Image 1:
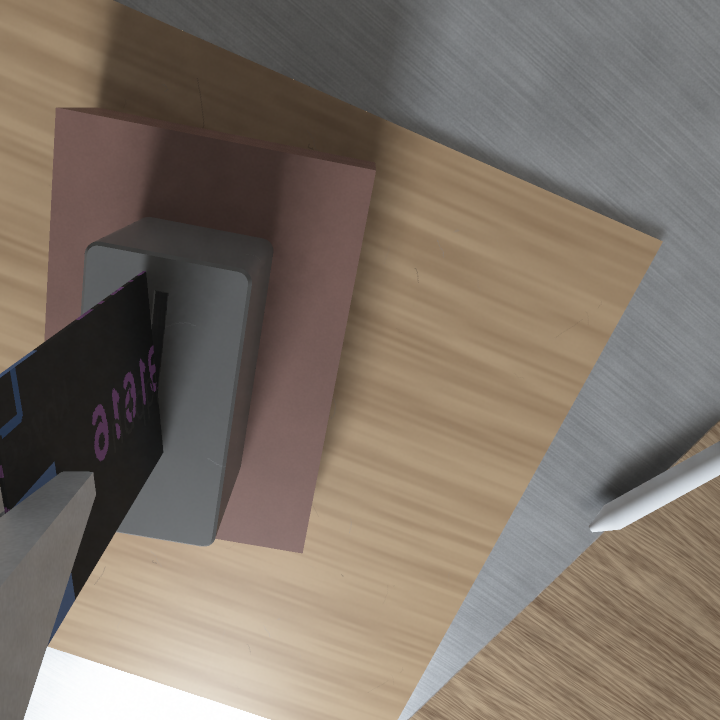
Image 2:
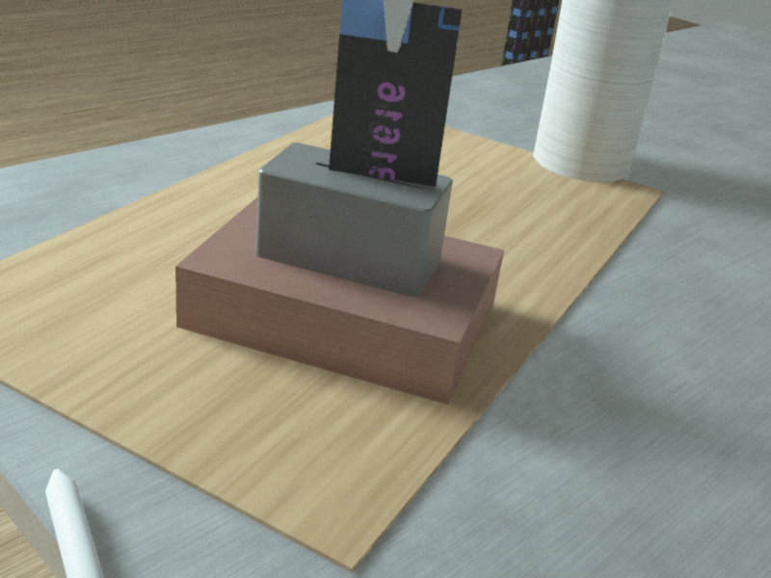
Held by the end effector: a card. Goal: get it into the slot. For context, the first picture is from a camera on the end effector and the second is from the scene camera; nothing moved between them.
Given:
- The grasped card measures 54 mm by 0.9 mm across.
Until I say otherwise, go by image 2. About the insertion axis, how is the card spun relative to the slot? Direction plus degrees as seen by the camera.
CCW 11°

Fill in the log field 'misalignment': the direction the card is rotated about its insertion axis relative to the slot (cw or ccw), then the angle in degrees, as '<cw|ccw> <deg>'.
ccw 11

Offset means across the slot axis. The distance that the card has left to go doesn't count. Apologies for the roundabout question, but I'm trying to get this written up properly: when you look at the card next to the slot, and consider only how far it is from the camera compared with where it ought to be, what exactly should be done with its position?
Move it farther from the camera

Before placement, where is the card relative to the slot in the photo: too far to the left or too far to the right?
It's too far to the right.

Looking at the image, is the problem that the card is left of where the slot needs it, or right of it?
It's right of it.
